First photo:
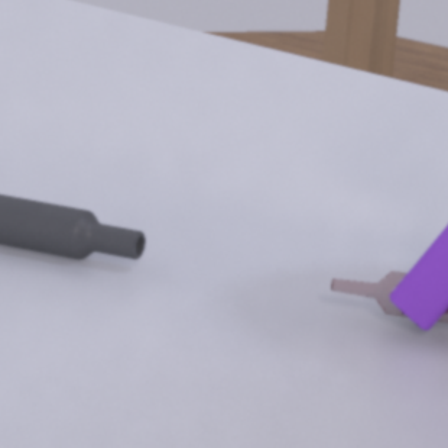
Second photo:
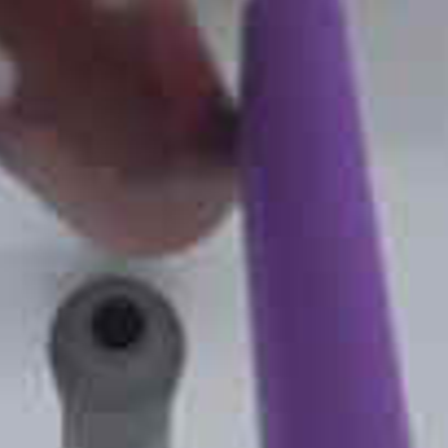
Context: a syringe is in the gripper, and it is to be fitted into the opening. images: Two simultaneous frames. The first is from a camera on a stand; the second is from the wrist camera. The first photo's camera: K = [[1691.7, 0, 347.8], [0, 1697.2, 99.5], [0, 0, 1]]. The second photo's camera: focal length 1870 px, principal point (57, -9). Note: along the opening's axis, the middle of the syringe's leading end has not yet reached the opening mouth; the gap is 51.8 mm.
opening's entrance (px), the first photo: (139, 245)
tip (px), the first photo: (332, 284)
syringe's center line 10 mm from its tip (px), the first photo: (374, 290)
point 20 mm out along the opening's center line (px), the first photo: (214, 259)
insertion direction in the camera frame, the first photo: [-0.94, -0.14, 0.32]
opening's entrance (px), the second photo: (117, 323)
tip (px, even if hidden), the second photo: (185, 207)
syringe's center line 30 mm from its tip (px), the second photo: (79, 66)
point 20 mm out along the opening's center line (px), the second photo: (117, 286)
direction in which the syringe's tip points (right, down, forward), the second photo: [0.20, 0.30, 0.93]
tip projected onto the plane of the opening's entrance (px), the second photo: (161, 328)
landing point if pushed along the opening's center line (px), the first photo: (133, 246)
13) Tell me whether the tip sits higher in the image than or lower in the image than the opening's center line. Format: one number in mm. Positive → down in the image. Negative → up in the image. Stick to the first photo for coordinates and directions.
0.6
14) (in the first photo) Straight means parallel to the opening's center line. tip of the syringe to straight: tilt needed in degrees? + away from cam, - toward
+10°
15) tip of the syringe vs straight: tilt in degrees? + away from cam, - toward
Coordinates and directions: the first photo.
-10°
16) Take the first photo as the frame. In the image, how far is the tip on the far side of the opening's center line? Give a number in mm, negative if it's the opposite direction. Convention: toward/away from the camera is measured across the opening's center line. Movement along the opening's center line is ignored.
-3.6
